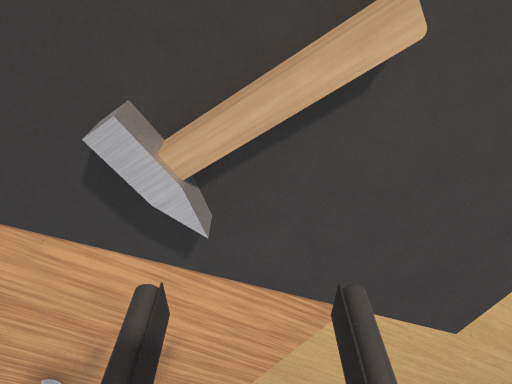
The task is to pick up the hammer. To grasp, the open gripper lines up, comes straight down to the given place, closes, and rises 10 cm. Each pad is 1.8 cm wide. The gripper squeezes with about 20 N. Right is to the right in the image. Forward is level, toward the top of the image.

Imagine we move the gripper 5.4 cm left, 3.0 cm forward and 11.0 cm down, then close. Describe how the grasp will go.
A finger hits the hammer on the way in.

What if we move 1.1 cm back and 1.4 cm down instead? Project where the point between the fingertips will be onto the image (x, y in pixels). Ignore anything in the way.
(251, 286)

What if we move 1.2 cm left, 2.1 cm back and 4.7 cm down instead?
(229, 247)

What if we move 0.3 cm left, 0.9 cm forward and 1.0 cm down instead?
(242, 261)

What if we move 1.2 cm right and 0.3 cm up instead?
(284, 305)

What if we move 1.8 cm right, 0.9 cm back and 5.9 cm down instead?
(286, 212)

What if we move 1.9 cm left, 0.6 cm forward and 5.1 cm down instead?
(210, 200)

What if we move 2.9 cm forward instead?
(249, 238)
